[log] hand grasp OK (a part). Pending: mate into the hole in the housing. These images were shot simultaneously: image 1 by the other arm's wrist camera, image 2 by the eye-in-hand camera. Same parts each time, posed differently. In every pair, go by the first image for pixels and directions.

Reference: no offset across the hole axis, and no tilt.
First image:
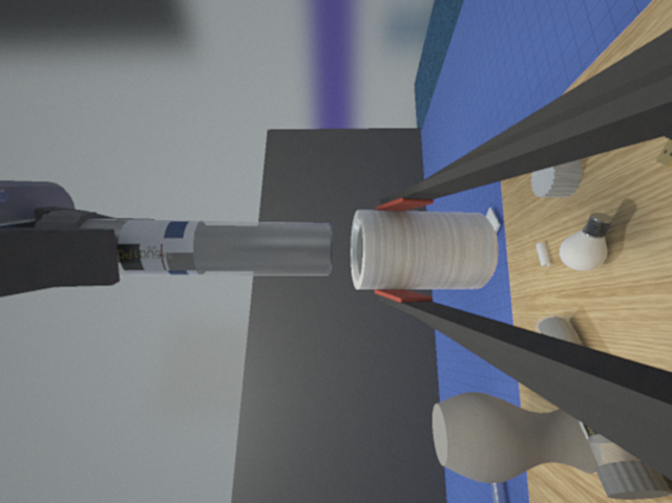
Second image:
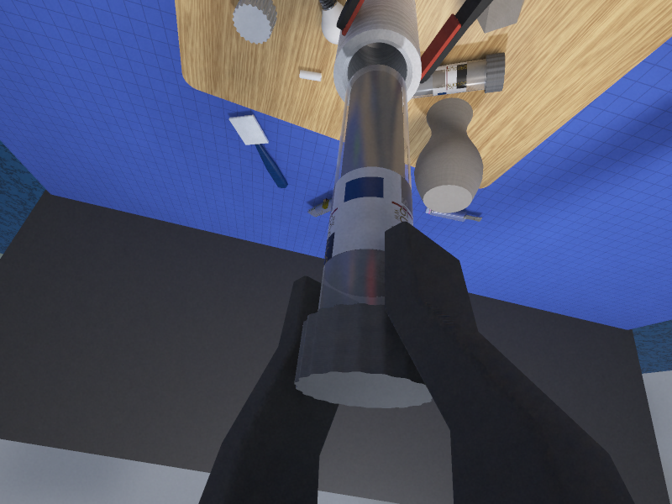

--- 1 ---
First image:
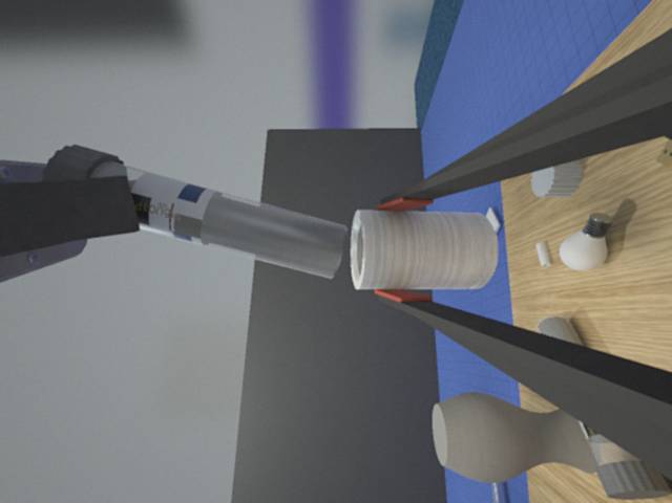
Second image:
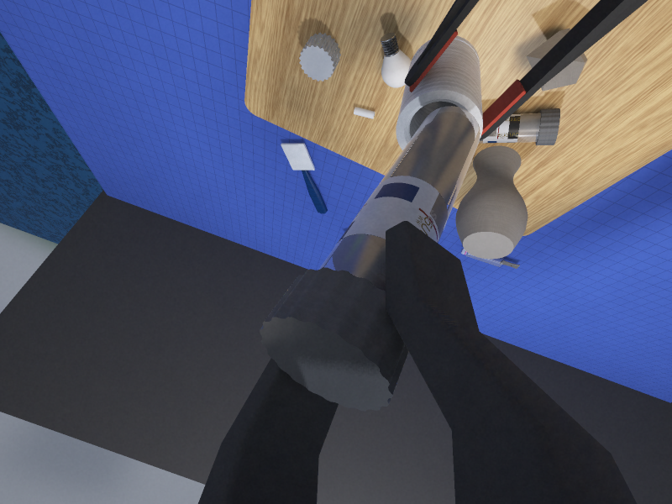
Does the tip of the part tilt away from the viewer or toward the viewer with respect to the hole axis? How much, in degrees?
Toward, 1°
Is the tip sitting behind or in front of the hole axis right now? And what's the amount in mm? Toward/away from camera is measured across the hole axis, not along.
In front, 5.5 mm
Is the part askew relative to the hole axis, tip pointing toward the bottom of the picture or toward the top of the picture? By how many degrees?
Down, 14°
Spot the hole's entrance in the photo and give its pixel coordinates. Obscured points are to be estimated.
[357, 249]
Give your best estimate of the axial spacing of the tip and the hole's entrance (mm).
8.0 mm

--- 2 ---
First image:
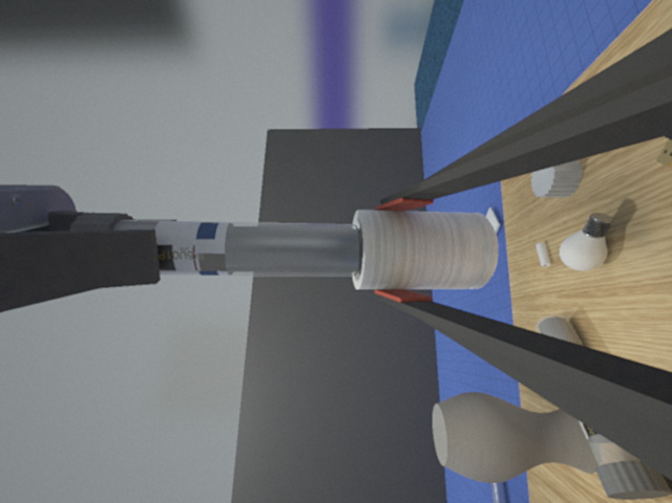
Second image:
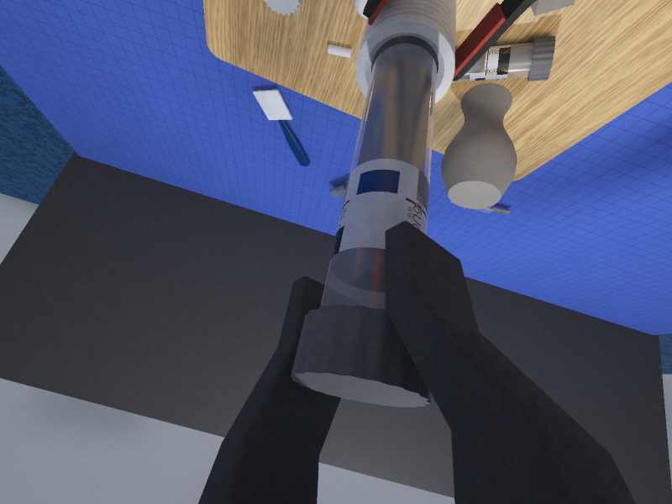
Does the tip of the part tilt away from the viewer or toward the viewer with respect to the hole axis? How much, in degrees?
0°
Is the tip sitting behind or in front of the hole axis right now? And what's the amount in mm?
Behind, 0.2 mm
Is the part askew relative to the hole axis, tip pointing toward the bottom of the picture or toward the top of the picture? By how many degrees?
0°
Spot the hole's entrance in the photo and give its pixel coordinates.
[357, 249]
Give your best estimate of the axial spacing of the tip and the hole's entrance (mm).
0.1 mm

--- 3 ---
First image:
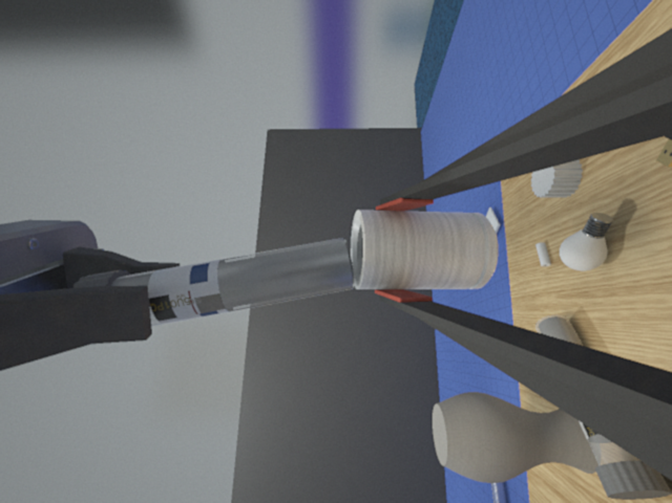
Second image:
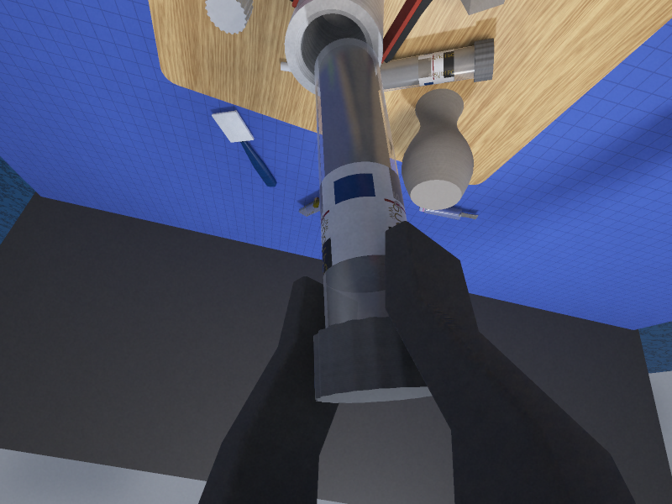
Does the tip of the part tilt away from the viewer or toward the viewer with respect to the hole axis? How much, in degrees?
Toward, 2°
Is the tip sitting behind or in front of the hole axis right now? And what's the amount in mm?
Behind, 0.5 mm
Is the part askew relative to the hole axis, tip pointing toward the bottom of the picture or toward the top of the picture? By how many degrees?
Up, 11°
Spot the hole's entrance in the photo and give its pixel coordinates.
[357, 249]
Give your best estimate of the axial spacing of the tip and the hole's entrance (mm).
3.2 mm

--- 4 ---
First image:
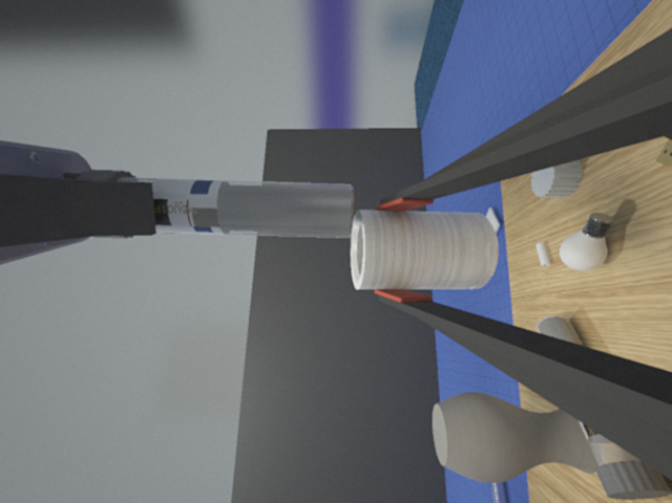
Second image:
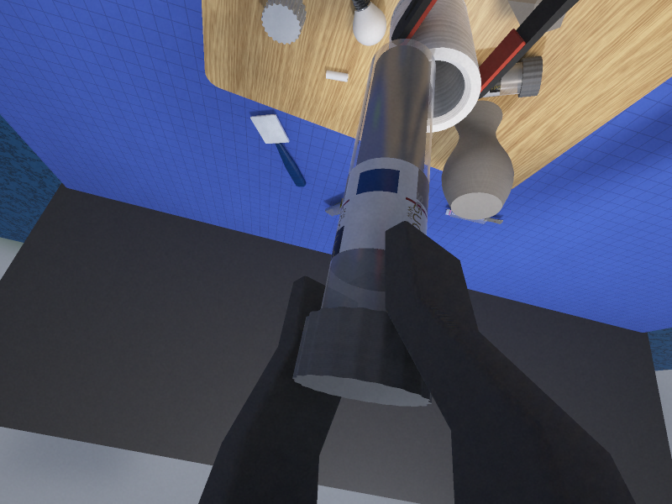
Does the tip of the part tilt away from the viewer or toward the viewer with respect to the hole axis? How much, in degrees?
Toward, 5°
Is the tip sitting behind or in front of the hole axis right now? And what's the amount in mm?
In front, 1.7 mm
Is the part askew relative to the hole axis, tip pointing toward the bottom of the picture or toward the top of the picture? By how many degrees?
Down, 1°
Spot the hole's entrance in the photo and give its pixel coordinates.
[357, 249]
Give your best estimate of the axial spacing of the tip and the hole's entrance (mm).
2.8 mm
